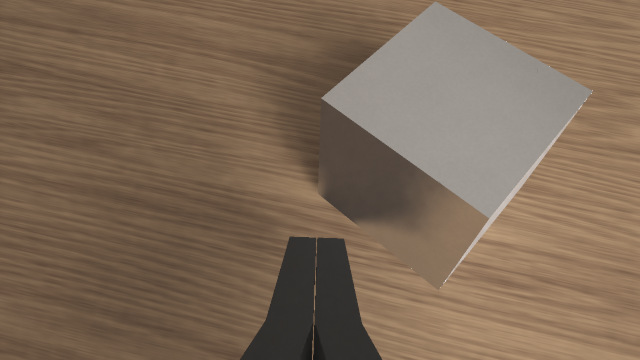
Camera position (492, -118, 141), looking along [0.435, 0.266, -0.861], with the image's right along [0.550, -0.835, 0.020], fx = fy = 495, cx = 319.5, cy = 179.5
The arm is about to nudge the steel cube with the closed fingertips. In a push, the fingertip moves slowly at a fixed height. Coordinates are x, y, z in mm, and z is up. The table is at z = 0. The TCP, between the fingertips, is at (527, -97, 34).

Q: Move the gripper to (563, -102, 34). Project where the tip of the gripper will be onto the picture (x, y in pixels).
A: (408, 166)

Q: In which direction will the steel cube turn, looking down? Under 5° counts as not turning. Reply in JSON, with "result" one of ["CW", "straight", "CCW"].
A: {"result": "straight"}
